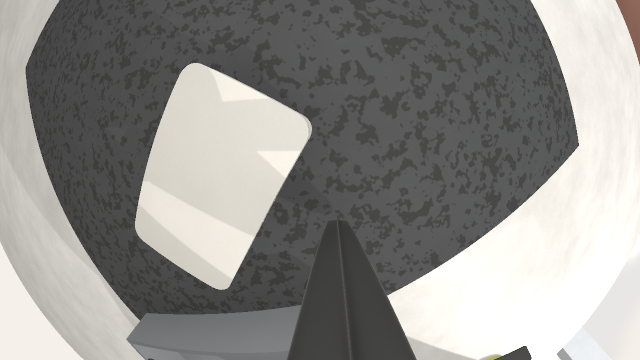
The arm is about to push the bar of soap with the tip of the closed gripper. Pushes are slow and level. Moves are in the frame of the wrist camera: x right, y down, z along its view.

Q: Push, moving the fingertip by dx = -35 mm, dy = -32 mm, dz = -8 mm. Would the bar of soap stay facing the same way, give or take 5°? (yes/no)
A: no
